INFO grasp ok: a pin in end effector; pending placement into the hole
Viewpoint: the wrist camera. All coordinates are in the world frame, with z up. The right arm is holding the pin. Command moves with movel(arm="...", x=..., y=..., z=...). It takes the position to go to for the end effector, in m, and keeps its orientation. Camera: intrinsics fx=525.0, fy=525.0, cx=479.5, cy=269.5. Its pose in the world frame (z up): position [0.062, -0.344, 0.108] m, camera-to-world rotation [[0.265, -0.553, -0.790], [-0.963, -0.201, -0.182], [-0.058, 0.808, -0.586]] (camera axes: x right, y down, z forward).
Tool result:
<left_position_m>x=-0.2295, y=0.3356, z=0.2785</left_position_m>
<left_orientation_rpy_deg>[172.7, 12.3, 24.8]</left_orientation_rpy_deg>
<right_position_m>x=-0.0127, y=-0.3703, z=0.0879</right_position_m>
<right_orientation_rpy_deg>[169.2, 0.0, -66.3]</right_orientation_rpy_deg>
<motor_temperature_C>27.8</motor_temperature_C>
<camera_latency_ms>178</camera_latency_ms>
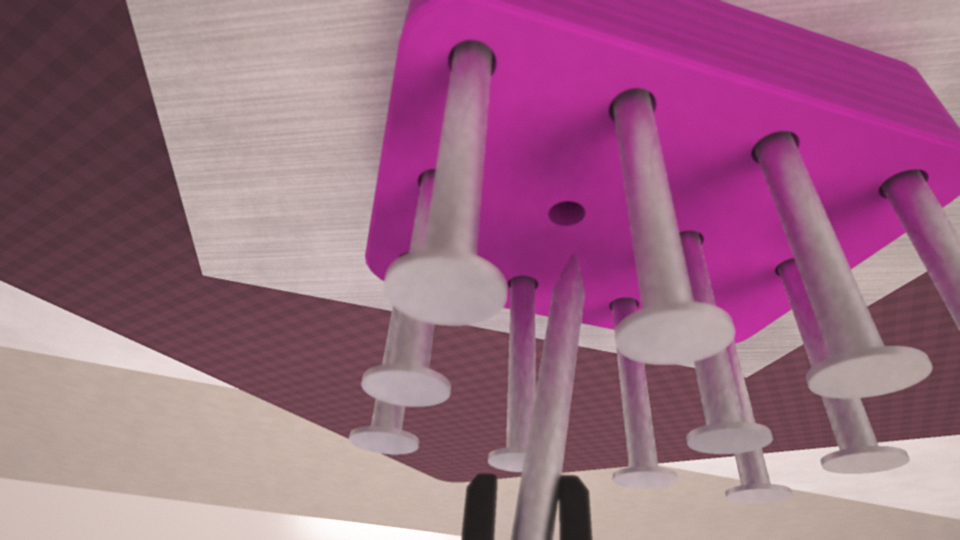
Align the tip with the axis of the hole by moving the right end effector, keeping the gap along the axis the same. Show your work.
Now at x=-0.0127, y=-0.3703, z=0.0879
Move by x=0.0013, y=0.0017, z=0.0000
x: -0.0127 + 0.0013 = -0.0114
y: -0.3703 + 0.0017 = -0.3686
z: 0.0879 + 0.0000 = 0.0879
So: movel(arm="right", x=-0.0114, y=-0.3686, z=0.0879)
